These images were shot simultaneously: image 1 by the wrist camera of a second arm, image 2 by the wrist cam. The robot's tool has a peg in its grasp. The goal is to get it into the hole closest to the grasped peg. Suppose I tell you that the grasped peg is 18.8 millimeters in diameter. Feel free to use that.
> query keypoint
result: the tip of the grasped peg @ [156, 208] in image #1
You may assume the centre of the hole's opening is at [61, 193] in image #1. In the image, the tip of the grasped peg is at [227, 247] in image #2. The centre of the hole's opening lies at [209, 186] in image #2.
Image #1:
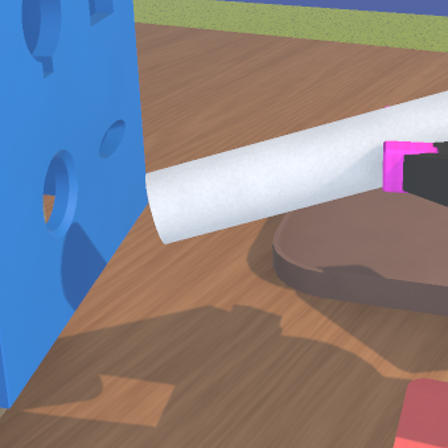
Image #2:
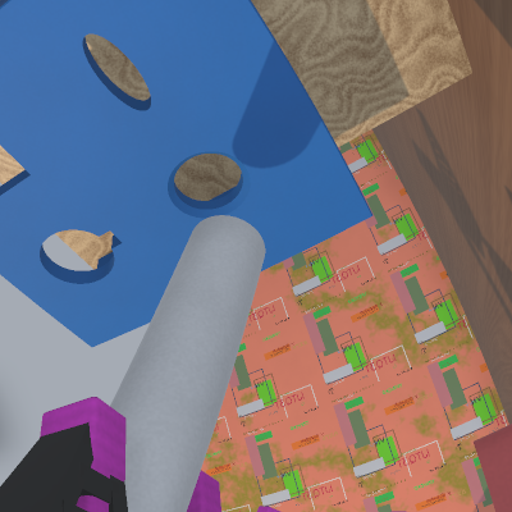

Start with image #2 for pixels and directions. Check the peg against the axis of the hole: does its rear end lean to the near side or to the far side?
near side
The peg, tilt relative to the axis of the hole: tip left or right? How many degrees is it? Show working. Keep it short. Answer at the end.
Tip at [227, 247]
50 mm back along its center line: [164, 412]
If it were straight, that would be at [253, 431]
The difference has a component of 84.8 px left
At about 5.51 px/mm, that's 84.8 / 5.51 = 15.4 mm
Its rear end leans asin(15.4 / 50) = 18° that way, so its tip points right
Answer: right, 18°
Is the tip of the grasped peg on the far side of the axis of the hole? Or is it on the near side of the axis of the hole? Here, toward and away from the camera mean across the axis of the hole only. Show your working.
Image #2: tip at [227, 247], hole at [209, 186]
Image #1: tip at [156, 208], hole at [61, 193]
Let g be the gap along the axis, d the offset away from image #2's camera, and s the offset to the right in image #2
s ≈ 2.3 mm
In image #2 it looks 15.3 mm out along the axis: 0.6 g + 0.8 d - 0.01 s = 15.3
In image #1 it looks 24.8 mm out along the axis: 0.92 g - 0.39 d + 0.01 s = 24.8
Solving: g = 26.6 mm, d = -0.8 mm
Answer: near side
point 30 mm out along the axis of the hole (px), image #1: [168, 200]
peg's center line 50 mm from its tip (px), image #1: [344, 157]
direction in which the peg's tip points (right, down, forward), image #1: [-0.96, 0.28, 0.11]
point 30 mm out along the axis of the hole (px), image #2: [219, 261]
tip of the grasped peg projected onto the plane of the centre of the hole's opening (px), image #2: [216, 182]
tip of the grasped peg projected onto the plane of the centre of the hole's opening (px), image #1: [61, 202]
